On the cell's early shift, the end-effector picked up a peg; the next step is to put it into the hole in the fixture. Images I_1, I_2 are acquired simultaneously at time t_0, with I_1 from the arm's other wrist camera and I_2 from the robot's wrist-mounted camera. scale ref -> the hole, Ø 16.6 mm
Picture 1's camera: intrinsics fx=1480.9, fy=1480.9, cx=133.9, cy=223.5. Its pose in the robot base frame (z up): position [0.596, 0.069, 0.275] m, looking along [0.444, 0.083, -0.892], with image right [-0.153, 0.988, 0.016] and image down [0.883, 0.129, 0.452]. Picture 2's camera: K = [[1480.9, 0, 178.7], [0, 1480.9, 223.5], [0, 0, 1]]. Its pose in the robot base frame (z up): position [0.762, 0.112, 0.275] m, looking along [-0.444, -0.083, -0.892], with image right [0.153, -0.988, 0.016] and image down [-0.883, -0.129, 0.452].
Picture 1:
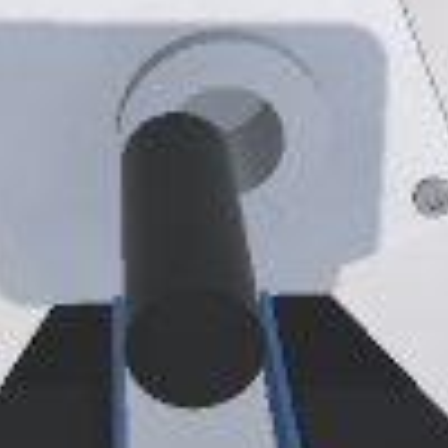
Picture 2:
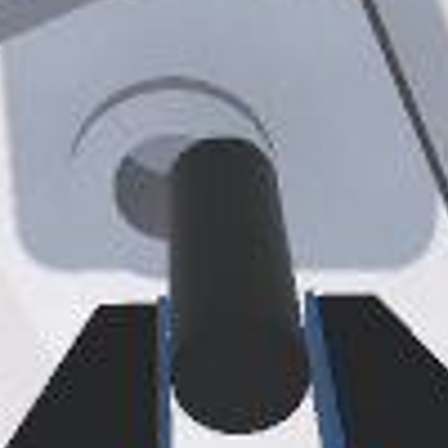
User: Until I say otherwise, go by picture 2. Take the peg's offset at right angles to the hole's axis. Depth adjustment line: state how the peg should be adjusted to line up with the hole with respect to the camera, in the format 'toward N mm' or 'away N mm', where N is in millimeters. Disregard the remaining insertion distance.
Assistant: away 1 mm
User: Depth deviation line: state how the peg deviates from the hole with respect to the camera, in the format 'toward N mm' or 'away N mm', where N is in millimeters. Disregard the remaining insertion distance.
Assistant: toward 1 mm
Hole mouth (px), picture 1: (224, 142)
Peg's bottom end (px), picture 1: (176, 164)
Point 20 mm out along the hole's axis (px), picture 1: (235, 207)
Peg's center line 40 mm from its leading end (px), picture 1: (191, 313)
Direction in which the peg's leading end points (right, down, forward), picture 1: [-0.02, -0.45, 0.89]
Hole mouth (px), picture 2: (172, 188)
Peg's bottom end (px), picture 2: (222, 186)
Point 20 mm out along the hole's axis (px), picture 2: (174, 256)
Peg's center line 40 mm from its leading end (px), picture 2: (236, 339)
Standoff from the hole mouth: 3 mm
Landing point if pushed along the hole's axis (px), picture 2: (221, 177)
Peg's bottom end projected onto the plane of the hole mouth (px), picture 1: (175, 154)
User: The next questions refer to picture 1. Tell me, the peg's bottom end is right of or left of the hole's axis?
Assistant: Left
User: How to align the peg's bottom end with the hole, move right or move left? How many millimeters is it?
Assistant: Right, 7 mm
